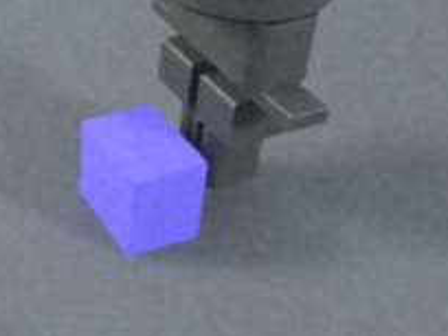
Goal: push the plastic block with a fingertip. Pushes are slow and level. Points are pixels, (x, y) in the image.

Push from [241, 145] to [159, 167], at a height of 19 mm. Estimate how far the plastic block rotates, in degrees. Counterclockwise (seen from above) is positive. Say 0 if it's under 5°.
0
